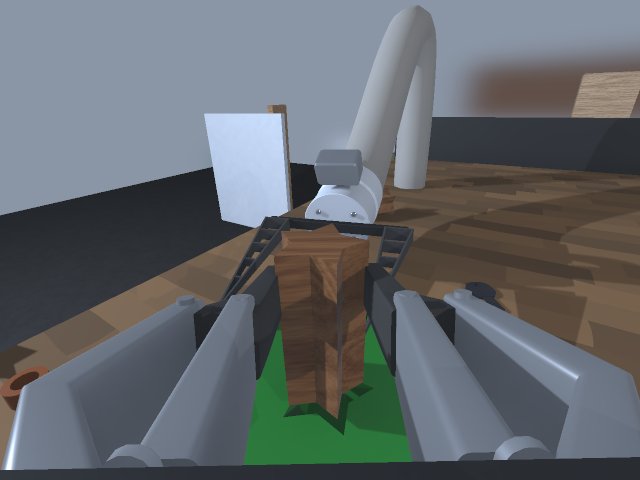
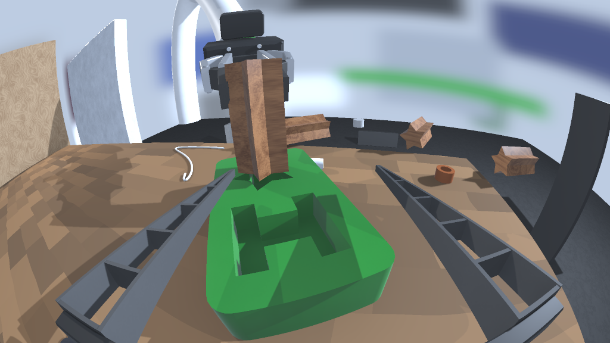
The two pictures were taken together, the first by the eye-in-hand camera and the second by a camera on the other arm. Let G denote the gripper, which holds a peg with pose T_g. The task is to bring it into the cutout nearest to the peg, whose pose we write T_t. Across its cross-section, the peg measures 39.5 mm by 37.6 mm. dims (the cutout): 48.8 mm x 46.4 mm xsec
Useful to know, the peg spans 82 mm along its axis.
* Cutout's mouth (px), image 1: [325, 389]
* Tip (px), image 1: [323, 383]
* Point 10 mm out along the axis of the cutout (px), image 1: [325, 375]
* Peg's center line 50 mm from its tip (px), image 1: [320, 304]
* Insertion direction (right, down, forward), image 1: [0.02, 0.91, 0.41]
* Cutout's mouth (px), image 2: [263, 173]
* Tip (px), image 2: [264, 168]
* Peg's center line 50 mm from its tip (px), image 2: [257, 105]
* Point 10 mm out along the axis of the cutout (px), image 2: [262, 162]
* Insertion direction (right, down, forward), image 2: [0.03, 0.90, 0.44]
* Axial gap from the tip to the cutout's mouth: 4 mm
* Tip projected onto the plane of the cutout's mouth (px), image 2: [265, 173]
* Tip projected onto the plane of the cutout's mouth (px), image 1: [323, 389]
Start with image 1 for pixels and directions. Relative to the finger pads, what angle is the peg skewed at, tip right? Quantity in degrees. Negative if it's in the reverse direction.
0
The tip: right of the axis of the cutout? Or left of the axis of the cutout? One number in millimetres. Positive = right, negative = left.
-1
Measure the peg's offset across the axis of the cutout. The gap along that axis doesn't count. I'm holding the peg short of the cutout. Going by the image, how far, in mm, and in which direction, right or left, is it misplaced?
1 mm, left
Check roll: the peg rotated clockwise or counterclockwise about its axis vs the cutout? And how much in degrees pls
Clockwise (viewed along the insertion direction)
0°
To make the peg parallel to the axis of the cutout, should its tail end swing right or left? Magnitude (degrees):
0°
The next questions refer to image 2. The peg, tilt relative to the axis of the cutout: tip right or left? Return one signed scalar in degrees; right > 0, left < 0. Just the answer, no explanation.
0
